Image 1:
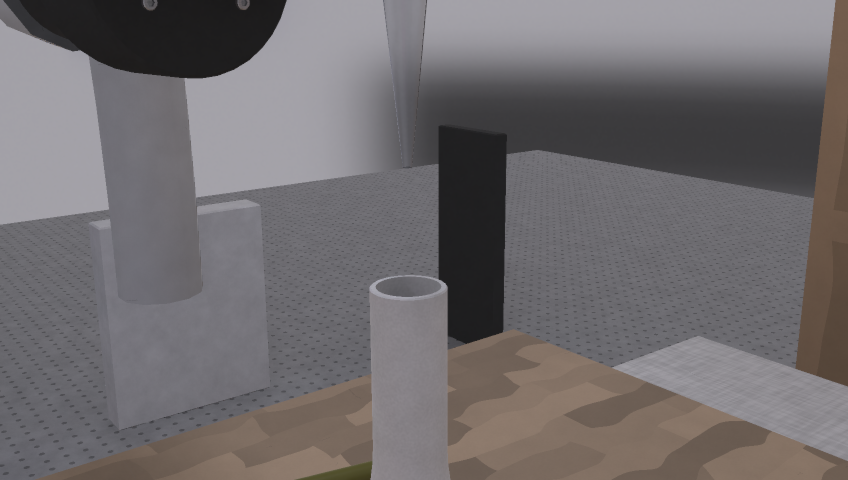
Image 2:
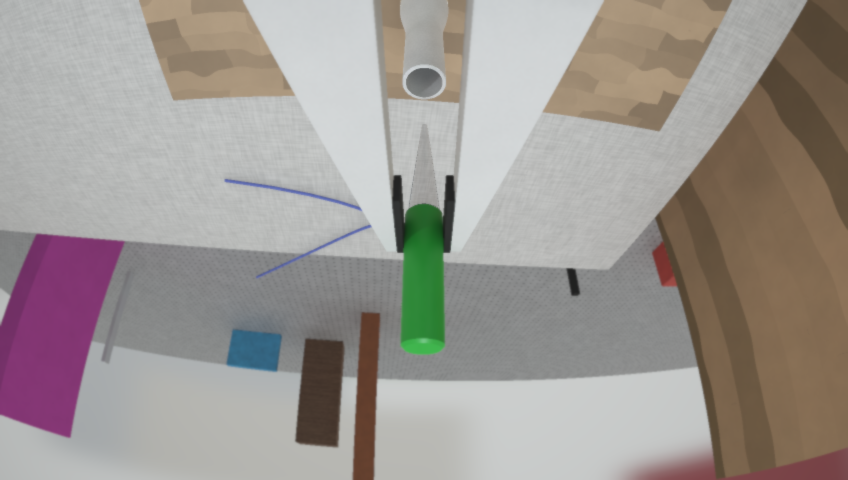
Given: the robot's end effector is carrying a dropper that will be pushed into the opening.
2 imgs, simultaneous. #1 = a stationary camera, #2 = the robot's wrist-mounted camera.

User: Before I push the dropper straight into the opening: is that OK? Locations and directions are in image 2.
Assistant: Yes. It's lined up and straight, so push it straight in.
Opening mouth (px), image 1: [408, 286]
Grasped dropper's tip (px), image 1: [407, 167]
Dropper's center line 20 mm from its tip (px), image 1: [406, 89]
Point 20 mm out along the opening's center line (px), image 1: [407, 213]
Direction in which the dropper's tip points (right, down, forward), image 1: [0.01, 0.97, 0.26]
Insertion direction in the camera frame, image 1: [0.00, 0.97, 0.25]
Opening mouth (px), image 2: [424, 82]
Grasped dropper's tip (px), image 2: [424, 126]
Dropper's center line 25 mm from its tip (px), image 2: [424, 168]
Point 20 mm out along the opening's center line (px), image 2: [424, 108]
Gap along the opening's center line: 32.3 mm
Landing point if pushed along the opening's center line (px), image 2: [424, 82]
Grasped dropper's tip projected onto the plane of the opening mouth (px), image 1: [408, 286]
